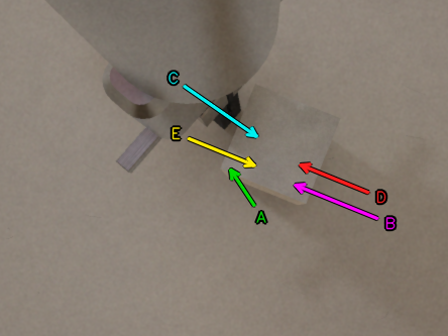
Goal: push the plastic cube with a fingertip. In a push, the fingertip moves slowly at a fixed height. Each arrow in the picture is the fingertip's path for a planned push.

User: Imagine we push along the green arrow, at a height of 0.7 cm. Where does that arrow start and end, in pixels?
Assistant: From (254, 205) to (230, 169)

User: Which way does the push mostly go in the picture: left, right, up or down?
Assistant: up

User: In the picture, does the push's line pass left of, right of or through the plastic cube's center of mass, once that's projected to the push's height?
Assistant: Left of it

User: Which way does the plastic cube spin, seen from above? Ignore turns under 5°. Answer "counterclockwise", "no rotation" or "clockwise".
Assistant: clockwise
